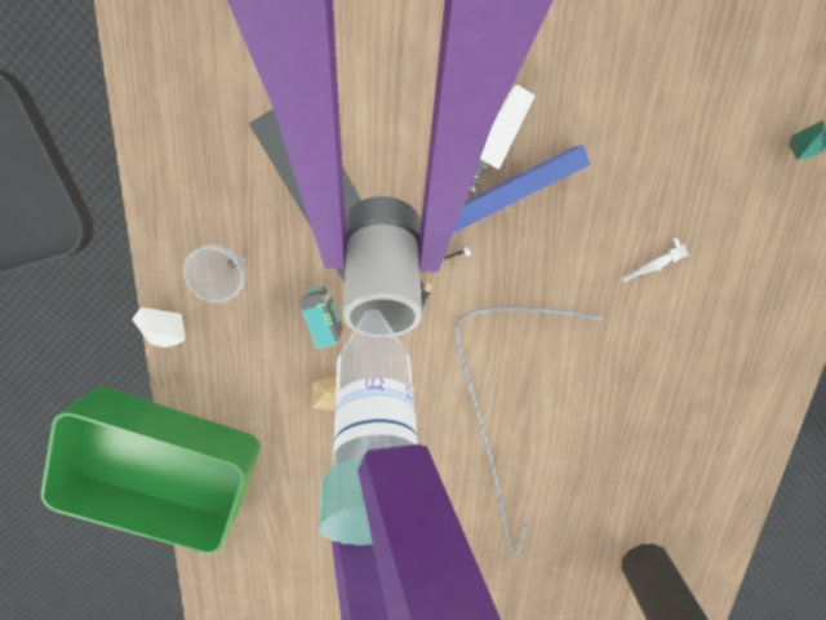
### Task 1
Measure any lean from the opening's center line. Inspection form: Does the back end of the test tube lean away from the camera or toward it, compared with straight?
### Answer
The back end leans 10° toward the camera.

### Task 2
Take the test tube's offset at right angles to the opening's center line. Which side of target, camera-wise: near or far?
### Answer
Near.

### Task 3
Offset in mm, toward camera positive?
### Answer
3.6 mm

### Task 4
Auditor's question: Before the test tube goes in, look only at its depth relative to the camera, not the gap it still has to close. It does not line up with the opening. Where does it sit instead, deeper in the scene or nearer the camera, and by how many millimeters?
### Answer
Nearer the camera, 3.6 mm

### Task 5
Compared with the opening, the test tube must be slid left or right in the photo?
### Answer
Right

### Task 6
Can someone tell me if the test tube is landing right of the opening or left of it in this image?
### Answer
It's landing left of it.

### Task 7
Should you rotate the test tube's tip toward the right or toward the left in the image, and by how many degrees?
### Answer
Toward the right, 2°
